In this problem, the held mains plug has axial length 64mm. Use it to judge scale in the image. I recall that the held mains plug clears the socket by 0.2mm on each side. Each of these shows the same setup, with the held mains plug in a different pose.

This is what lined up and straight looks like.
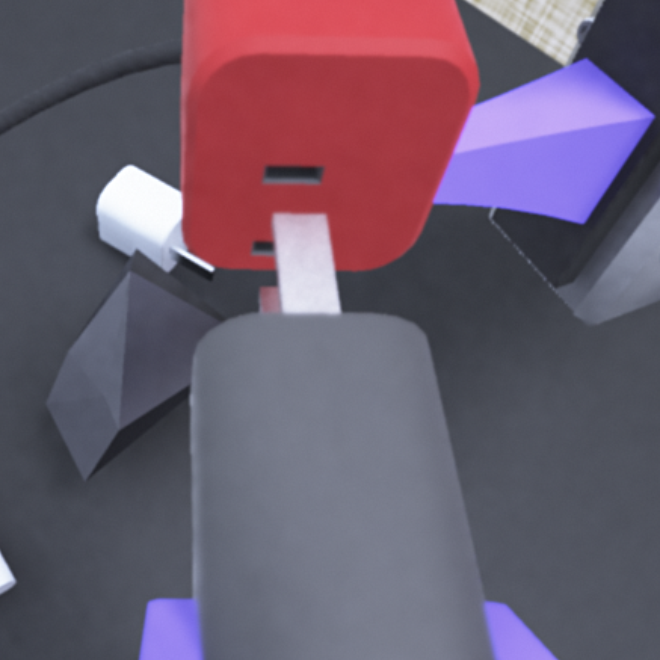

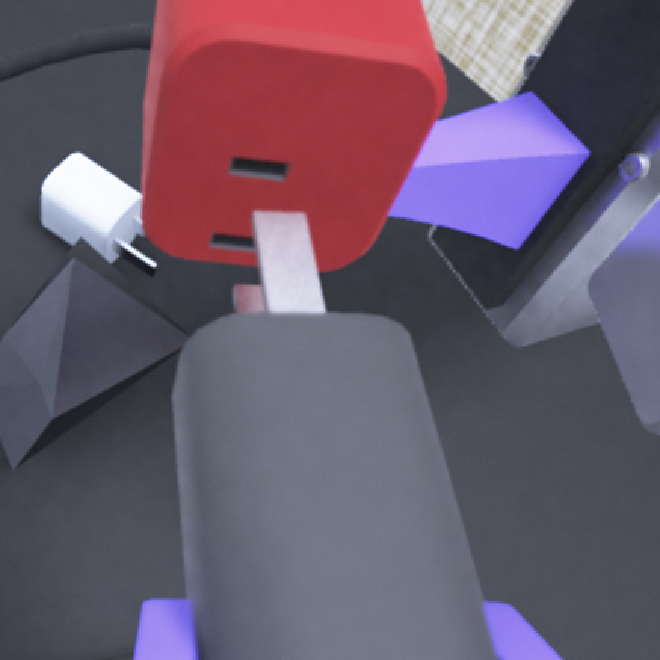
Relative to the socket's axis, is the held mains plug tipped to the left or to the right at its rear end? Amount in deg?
right, 3.4°
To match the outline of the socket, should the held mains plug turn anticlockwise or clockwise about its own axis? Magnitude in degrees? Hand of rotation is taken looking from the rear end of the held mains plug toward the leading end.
clockwise, 2.3°
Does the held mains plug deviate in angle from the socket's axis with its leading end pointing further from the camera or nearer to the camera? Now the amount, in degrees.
nearer, 1.1°
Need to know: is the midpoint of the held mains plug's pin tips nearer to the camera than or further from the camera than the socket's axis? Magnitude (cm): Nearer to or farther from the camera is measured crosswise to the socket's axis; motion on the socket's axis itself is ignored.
further, 0.05 cm
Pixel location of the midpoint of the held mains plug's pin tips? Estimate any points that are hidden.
(265, 253)
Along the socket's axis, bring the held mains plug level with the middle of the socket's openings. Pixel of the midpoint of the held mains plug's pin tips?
(261, 209)
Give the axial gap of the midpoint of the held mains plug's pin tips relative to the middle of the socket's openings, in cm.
0.80 cm

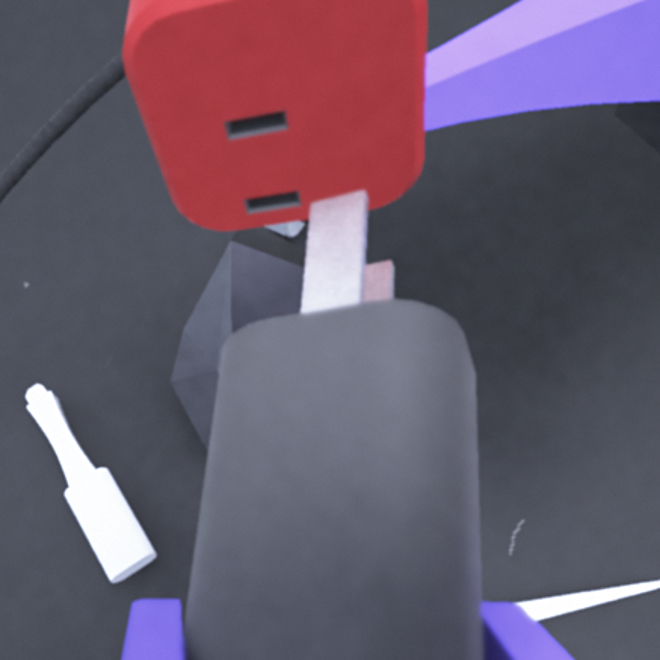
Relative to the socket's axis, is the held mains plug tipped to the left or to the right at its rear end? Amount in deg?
left, 4.7°
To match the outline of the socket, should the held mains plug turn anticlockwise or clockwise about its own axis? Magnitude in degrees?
clockwise, 12.0°
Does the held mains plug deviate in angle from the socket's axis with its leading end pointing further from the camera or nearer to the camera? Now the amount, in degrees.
nearer, 2.0°
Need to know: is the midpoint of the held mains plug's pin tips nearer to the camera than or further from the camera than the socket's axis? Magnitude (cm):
further, 0.23 cm
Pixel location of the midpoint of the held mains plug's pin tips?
(354, 234)
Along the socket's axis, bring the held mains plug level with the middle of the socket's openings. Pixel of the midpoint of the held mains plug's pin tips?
(351, 172)
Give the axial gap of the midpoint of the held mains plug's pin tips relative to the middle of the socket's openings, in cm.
1.06 cm

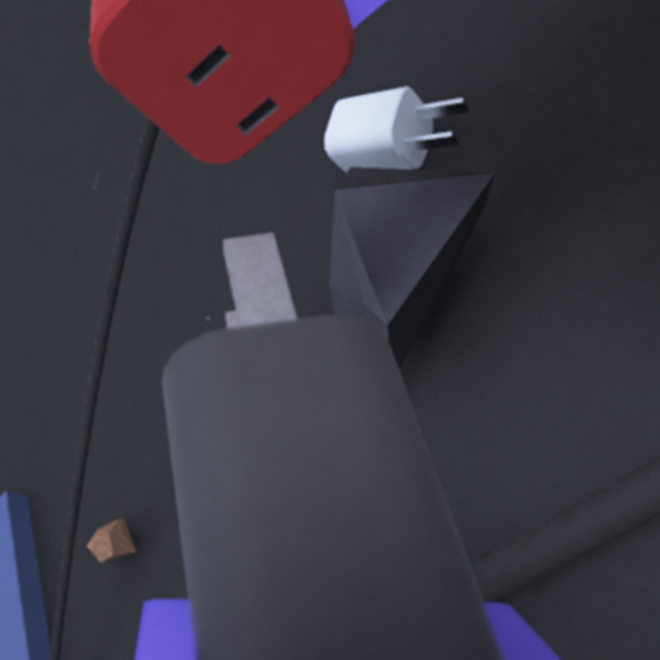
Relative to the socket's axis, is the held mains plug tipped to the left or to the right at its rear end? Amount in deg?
right, 4.4°
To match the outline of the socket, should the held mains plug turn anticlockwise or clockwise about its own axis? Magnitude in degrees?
anticlockwise, 39.8°
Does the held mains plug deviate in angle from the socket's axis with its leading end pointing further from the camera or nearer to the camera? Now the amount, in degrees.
further, 2.5°
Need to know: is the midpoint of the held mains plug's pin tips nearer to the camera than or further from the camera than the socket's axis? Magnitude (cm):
nearer, 0.17 cm
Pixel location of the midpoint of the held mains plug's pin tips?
(247, 276)
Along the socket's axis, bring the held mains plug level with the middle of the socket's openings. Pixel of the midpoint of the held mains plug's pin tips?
(224, 83)
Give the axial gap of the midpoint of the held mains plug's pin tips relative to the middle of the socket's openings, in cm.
4.33 cm

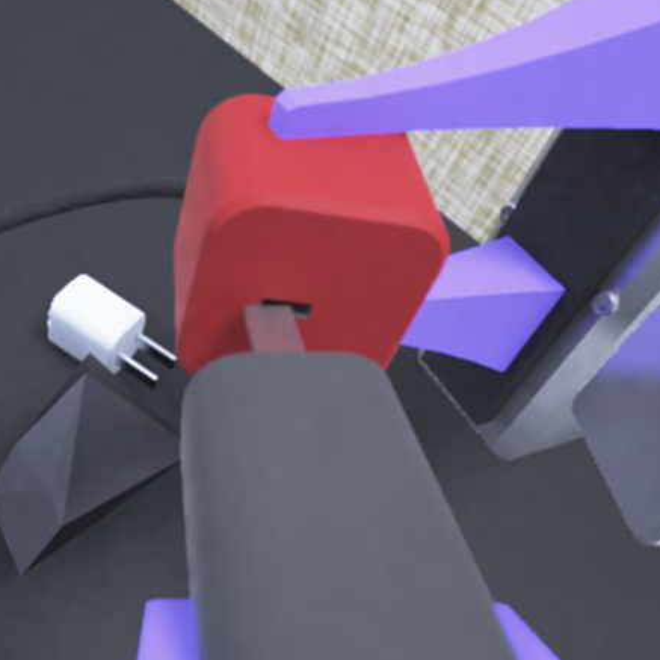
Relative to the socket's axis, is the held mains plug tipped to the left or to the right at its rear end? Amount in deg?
right, 3.7°
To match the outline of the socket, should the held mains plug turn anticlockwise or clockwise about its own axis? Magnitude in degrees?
clockwise, 8.6°
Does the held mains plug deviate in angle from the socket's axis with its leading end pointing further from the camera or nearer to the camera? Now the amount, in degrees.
further, 12.3°
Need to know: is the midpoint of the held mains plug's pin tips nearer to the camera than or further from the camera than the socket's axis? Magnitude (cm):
nearer, 0.05 cm
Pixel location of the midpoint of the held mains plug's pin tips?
(262, 348)
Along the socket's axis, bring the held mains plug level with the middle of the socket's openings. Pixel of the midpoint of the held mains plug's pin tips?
(261, 340)
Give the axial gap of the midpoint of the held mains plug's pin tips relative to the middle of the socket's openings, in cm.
0.17 cm

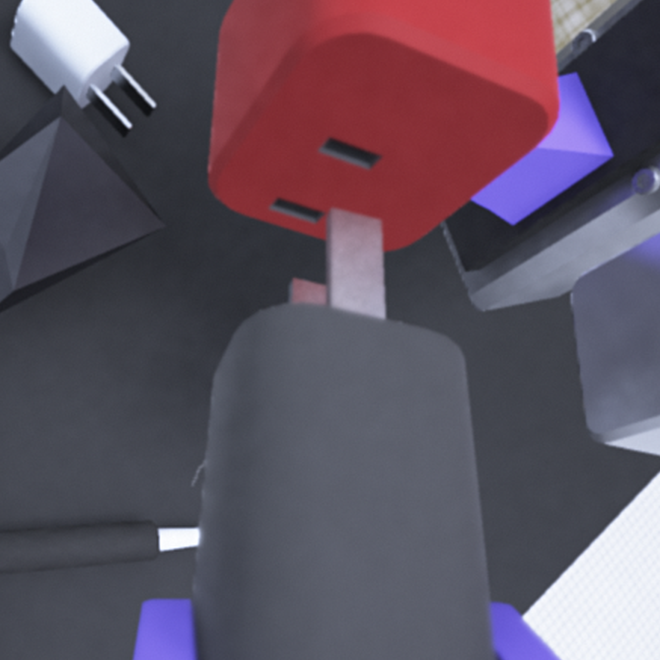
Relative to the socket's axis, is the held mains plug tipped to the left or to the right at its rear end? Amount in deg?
right, 0.6°
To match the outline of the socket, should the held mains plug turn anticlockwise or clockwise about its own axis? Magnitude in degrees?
clockwise, 9.5°
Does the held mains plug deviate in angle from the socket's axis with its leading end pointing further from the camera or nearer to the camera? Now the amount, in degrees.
further, 11.5°
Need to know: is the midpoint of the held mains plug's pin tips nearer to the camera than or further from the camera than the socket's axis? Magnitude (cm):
further, 0.17 cm
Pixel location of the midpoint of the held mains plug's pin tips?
(332, 252)
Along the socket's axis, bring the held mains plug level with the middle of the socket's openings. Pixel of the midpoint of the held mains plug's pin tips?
(333, 191)
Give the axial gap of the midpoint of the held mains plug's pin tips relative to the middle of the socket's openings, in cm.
0.92 cm

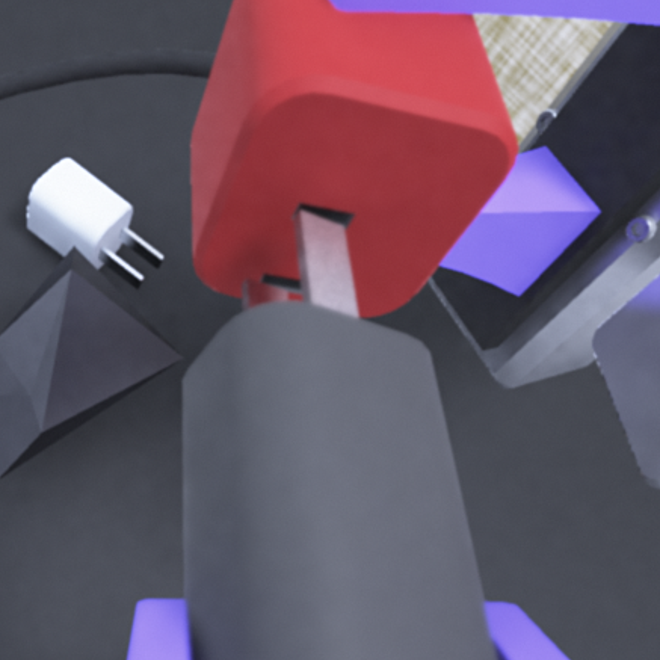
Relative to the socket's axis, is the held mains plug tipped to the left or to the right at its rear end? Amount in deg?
0.0°
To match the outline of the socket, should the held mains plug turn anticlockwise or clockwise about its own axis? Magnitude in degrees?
anticlockwise, 10.9°
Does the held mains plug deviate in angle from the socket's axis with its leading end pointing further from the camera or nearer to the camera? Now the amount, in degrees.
0.0°
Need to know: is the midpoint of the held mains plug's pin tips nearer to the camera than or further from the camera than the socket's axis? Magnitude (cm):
nearer, 0.26 cm
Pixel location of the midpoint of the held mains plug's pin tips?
(289, 254)
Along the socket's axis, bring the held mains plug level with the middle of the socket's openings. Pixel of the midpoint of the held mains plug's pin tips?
(288, 240)
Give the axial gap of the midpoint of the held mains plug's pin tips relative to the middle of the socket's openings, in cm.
0.26 cm

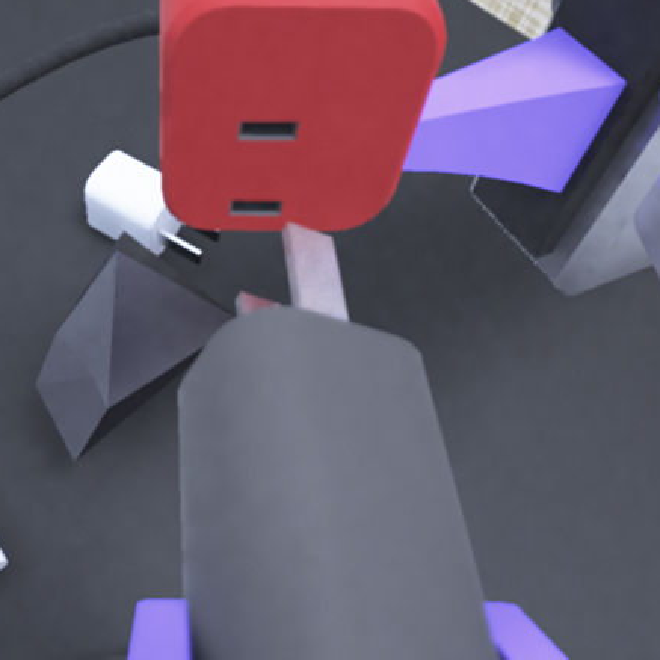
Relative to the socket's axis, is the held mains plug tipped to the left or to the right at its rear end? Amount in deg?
right, 0.8°
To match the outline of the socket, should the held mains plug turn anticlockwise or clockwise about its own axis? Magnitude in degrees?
anticlockwise, 21.7°
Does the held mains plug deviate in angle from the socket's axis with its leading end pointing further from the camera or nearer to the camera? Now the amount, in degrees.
further, 2.8°
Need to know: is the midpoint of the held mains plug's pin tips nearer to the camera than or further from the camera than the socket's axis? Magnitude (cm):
further, 0.41 cm
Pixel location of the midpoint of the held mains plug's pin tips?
(281, 267)
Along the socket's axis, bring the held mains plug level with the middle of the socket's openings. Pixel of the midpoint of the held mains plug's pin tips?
(272, 193)
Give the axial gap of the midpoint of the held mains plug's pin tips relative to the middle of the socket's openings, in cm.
1.39 cm
